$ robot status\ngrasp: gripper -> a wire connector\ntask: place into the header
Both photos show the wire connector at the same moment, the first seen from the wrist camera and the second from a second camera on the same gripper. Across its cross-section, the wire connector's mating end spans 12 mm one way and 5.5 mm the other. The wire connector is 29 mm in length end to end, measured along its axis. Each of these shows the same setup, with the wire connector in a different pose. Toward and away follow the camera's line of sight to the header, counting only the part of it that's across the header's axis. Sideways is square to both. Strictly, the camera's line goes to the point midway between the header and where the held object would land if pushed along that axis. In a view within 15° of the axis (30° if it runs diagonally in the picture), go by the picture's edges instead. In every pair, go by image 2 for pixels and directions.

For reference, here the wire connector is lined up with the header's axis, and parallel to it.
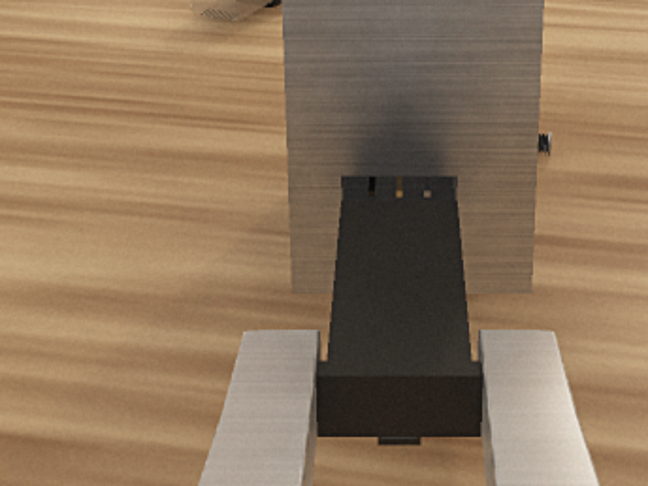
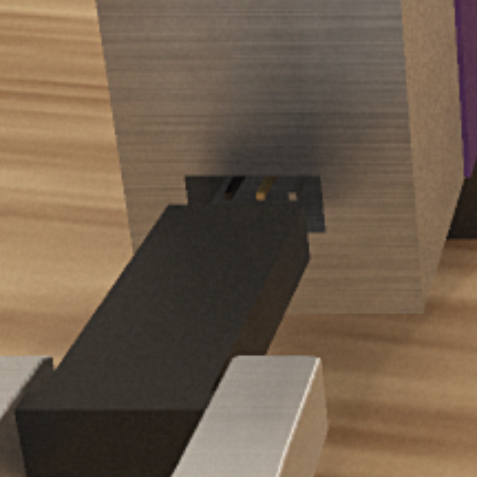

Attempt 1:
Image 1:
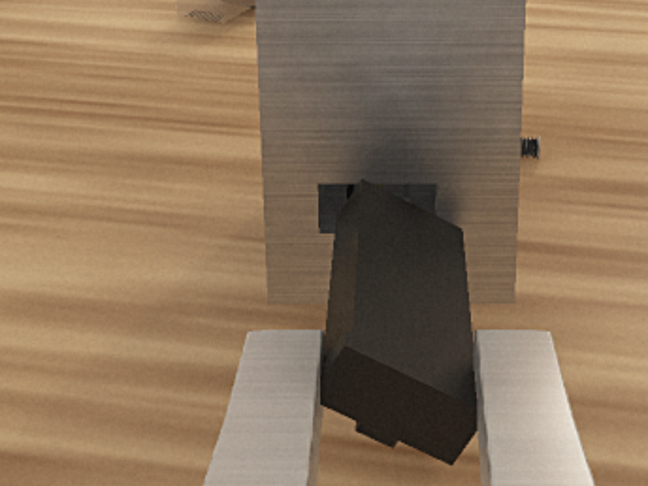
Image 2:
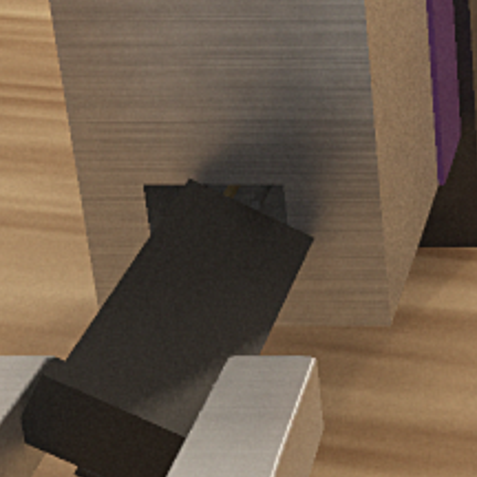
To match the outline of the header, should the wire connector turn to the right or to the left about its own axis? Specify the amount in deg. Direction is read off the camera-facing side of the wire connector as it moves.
left, 29.7°
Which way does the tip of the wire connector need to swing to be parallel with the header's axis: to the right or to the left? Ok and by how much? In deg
0.0°
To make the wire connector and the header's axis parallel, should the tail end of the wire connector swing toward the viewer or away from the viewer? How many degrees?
0.0°

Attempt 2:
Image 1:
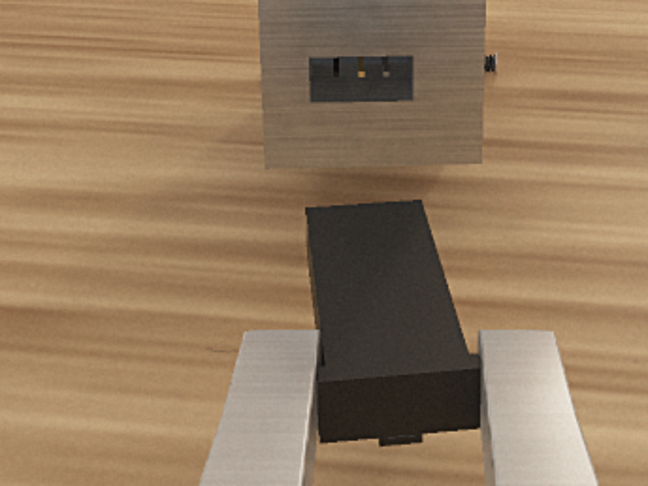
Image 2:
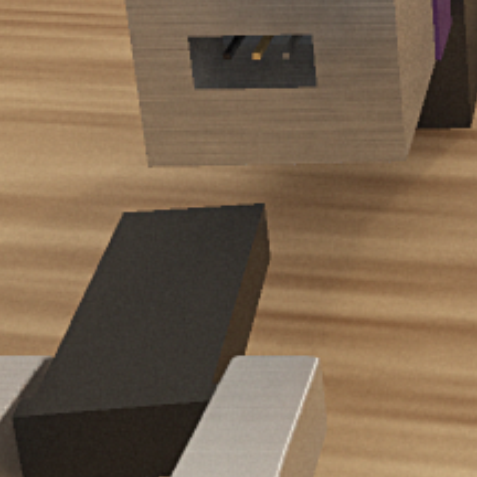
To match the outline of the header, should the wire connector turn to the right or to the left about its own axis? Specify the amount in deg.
0.0°
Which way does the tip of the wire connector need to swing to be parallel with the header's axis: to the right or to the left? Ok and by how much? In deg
right, 4.1°
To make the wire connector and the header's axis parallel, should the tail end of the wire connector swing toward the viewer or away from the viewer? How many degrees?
away, 2.9°
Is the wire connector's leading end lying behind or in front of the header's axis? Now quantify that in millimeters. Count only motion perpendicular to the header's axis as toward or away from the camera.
behind, 6.0 mm

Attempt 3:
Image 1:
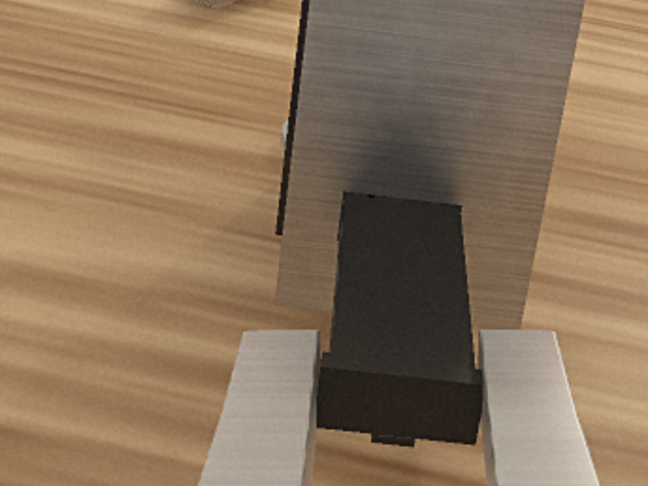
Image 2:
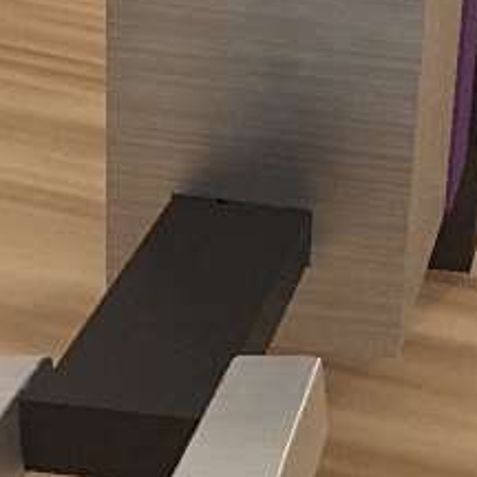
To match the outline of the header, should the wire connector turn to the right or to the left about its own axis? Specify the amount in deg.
0.0°
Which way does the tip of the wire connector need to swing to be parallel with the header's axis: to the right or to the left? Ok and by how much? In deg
0.0°
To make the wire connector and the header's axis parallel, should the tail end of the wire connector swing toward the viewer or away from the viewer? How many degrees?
away, 0.1°
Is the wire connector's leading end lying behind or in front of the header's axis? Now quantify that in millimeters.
in front, 0.1 mm

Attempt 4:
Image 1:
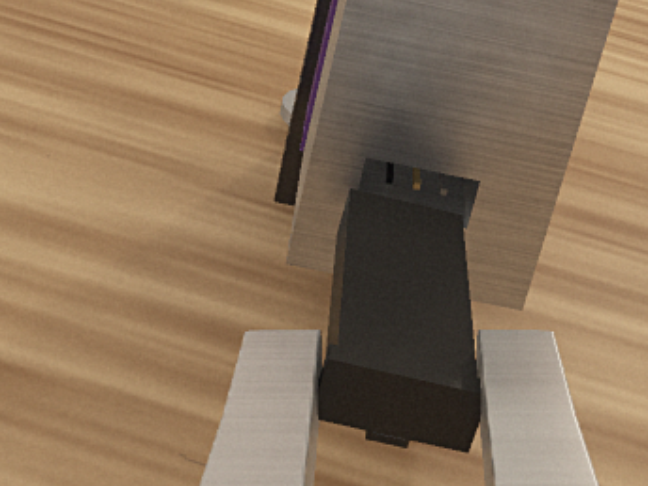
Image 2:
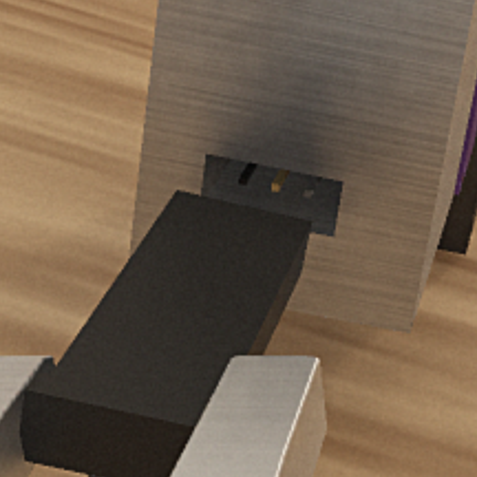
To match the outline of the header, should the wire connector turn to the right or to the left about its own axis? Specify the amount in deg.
left, 2.2°
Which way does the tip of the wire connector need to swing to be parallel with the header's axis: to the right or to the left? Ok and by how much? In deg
0.0°
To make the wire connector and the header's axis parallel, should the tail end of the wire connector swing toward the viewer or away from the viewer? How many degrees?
0.0°
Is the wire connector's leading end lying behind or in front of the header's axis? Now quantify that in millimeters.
behind, 2.3 mm
